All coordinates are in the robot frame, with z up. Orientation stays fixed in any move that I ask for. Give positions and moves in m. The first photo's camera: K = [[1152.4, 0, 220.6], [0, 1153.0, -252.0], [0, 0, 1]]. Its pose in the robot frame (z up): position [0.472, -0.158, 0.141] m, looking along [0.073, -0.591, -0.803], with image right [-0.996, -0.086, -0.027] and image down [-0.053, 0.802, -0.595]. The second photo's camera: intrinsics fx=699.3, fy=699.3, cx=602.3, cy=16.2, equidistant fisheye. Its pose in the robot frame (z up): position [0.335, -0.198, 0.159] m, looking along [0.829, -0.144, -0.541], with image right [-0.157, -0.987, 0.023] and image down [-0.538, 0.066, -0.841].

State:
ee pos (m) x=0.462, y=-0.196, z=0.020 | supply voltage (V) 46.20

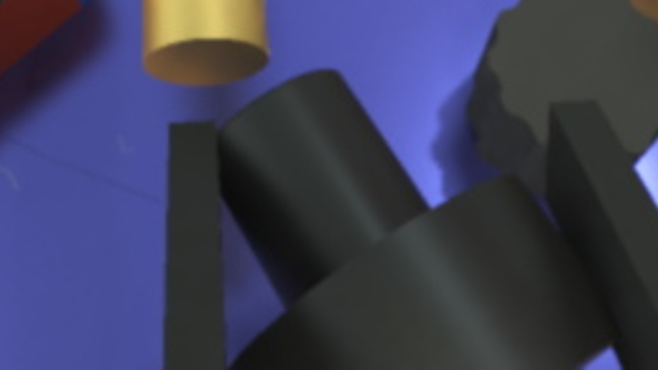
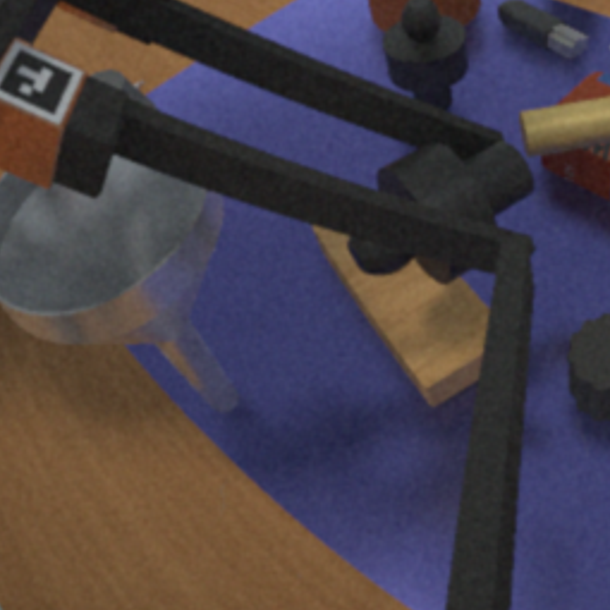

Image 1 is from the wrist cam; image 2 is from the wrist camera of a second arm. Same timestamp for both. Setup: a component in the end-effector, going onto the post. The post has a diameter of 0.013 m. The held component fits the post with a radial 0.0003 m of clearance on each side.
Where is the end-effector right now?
x=0.462, y=-0.196, z=0.020
